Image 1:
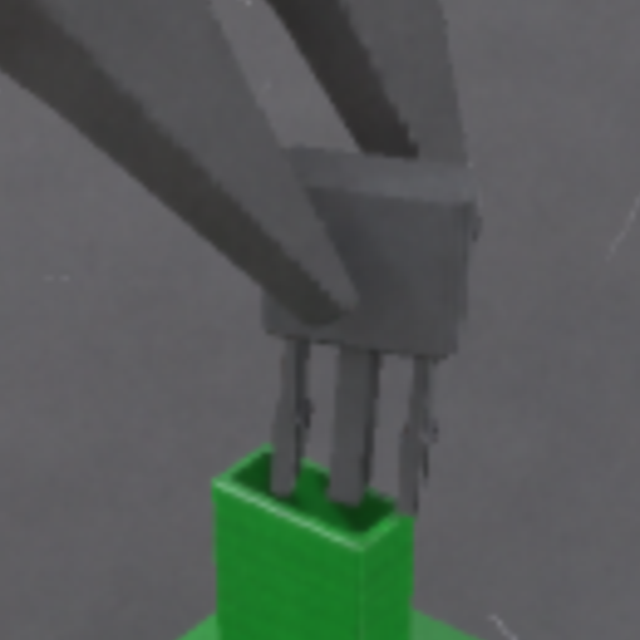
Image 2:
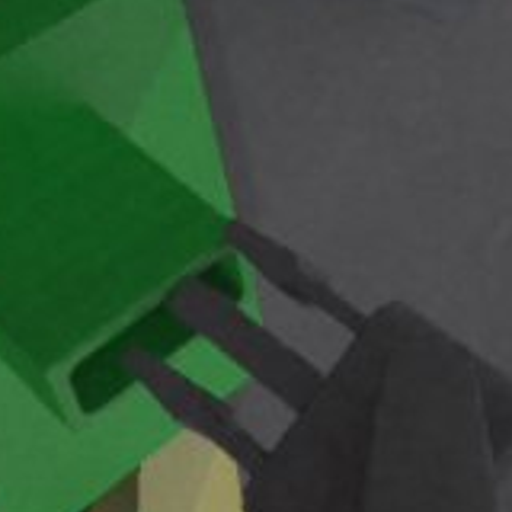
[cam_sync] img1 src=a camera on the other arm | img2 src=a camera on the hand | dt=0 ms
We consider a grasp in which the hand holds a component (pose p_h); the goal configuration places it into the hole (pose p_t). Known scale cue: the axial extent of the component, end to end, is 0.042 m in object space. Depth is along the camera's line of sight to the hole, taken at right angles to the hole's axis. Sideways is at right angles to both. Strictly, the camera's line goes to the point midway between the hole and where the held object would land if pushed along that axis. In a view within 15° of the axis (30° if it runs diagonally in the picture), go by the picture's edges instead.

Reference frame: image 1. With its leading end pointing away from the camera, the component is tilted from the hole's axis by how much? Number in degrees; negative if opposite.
-5
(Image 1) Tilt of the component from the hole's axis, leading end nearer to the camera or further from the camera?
Nearer
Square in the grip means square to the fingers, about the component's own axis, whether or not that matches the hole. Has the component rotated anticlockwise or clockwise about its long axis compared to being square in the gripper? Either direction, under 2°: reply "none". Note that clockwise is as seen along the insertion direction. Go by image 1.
Anticlockwise
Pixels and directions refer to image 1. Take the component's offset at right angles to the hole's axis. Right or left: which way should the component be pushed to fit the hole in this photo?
It should be pushed to the left.
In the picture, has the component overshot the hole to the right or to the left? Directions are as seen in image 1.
It has overshot to the right.
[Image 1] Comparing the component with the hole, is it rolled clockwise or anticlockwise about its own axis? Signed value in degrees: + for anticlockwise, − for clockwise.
25
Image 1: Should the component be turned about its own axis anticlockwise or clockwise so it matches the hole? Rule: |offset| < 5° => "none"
Clockwise
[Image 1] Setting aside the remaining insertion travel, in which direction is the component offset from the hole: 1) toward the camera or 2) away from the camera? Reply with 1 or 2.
1
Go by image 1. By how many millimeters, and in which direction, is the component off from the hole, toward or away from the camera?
1.1 mm toward the camera
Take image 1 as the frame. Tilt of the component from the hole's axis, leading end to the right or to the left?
Left
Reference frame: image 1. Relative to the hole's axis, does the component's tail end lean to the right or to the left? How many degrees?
4° right
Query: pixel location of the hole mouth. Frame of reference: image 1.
x=312, y=492
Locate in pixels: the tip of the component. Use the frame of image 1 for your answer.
x=349, y=491
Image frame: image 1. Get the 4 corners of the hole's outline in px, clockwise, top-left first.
x=226, y=478, x=268, y=449, x=400, y=506, x=358, y=538
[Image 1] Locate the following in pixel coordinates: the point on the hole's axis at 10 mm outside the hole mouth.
x=312, y=424
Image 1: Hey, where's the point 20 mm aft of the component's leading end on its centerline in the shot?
x=361, y=344
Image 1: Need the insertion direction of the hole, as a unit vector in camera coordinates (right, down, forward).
[0.05, 0.78, 0.63]
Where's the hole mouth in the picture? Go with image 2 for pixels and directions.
x=160, y=332
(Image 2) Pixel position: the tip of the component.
x=195, y=300
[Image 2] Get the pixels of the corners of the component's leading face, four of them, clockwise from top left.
x=230, y=215, x=267, y=243, x=161, y=383, x=120, y=360
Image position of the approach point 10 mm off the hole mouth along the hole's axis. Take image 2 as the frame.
x=223, y=390
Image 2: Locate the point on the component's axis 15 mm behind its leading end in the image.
x=289, y=376
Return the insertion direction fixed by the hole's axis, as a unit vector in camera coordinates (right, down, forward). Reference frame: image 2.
[-0.70, -0.48, 0.53]
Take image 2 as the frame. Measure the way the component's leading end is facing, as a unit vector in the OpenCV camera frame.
[-0.68, -0.41, 0.61]
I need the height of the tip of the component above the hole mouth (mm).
0.8
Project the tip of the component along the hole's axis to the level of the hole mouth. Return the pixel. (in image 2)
x=190, y=295
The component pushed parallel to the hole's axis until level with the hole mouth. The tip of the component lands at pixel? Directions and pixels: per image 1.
x=349, y=497
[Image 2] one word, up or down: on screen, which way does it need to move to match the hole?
down
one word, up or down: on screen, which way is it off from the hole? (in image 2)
up
